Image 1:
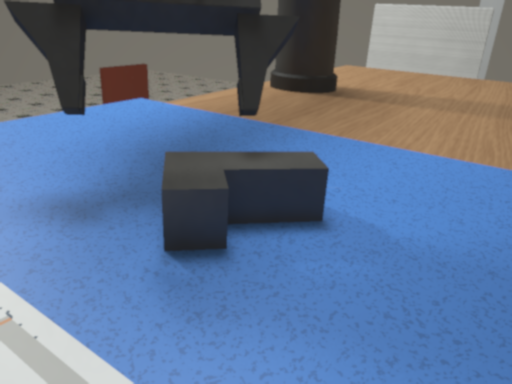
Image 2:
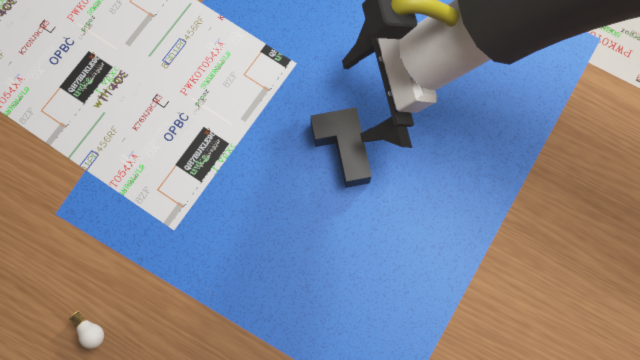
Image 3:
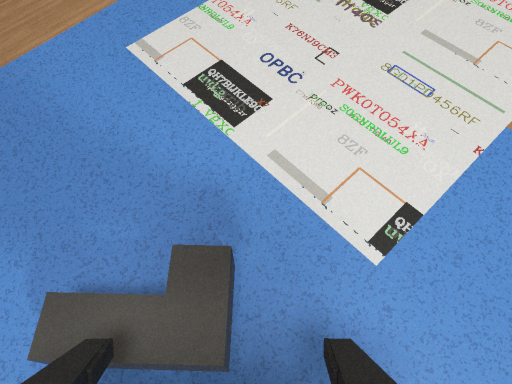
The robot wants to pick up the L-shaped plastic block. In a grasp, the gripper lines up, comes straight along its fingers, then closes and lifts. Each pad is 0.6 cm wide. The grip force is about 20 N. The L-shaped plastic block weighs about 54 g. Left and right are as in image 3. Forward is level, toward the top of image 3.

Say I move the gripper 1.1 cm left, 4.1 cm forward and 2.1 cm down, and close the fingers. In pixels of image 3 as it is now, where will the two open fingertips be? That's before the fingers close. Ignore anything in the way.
[122, 249] and [281, 249]

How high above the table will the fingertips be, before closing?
2.4 cm

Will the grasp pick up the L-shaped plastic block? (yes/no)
yes
